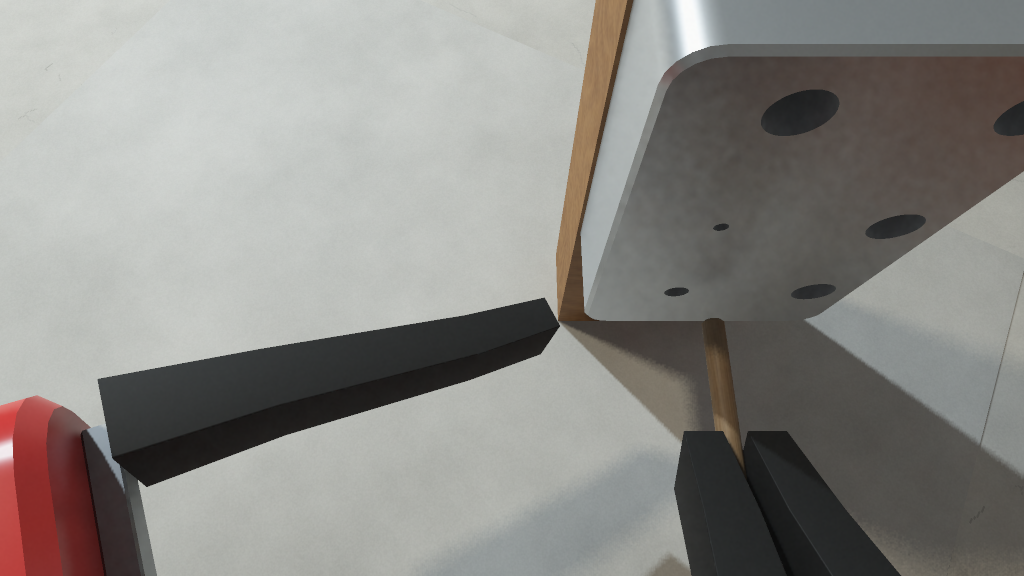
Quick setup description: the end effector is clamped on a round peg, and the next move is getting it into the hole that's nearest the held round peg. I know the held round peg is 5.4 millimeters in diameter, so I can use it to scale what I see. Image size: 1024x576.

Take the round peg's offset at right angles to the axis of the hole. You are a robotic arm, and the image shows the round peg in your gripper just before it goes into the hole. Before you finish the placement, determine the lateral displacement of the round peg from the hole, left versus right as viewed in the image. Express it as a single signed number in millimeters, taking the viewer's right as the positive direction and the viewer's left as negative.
+7.7 mm

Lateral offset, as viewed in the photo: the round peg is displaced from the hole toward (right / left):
Right

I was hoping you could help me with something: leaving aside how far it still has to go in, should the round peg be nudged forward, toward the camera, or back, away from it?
forward
